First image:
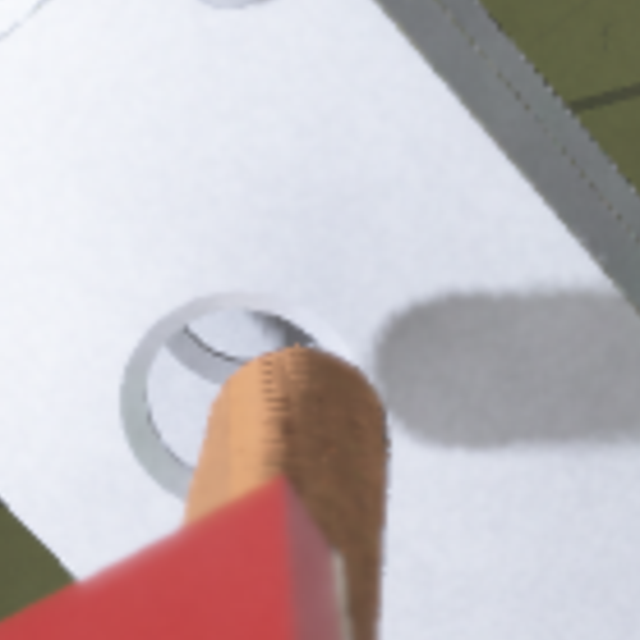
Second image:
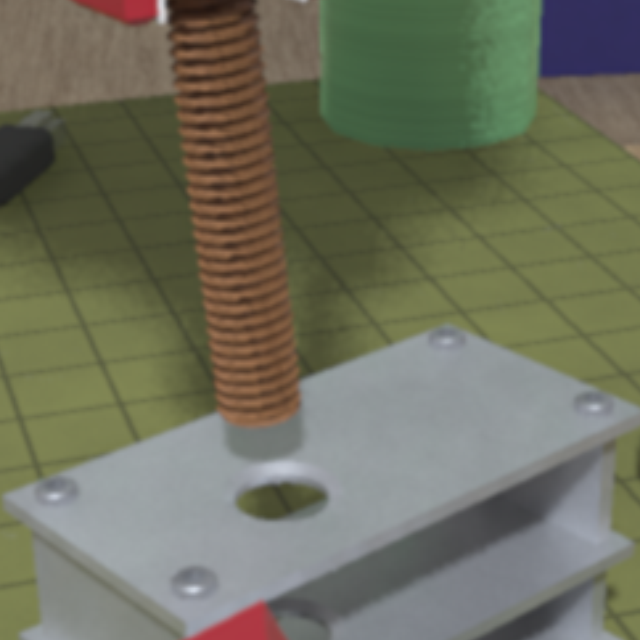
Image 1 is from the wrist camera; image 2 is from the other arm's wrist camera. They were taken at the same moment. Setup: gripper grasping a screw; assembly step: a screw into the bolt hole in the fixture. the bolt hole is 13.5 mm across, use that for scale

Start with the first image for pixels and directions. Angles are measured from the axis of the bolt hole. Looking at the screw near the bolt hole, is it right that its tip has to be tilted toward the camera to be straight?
Yes

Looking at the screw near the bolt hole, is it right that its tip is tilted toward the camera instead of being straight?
No

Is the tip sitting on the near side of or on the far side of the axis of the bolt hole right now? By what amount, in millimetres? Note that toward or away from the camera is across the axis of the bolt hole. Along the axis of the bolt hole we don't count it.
3.1 mm to the near side

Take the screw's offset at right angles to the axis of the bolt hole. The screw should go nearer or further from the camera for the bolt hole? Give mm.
Further, 3.1 mm.

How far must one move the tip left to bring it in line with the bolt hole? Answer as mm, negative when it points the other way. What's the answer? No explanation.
4.0

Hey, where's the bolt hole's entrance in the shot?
(241, 405)

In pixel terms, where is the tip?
(299, 430)

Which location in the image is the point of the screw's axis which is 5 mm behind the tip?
(295, 455)

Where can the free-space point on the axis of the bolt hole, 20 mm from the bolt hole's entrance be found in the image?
(228, 528)

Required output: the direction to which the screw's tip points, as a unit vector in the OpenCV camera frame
[0.00, -0.31, 0.95]

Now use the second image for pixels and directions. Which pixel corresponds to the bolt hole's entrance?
(281, 490)

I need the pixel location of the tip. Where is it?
(260, 408)

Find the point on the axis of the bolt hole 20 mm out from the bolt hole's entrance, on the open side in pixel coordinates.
(278, 361)

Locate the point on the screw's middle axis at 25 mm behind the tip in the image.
(239, 243)

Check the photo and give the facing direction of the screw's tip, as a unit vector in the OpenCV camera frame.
[0.09, 0.86, 0.51]

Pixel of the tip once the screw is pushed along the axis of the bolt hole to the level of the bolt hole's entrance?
(262, 476)

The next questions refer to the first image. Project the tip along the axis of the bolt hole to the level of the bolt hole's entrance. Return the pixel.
(303, 369)

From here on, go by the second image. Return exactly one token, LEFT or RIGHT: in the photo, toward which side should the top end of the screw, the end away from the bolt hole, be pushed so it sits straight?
RIGHT

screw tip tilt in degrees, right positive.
4

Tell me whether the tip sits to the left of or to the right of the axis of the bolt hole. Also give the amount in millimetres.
2.6 mm left

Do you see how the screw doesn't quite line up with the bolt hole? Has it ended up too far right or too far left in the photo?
It's ended up too far left.
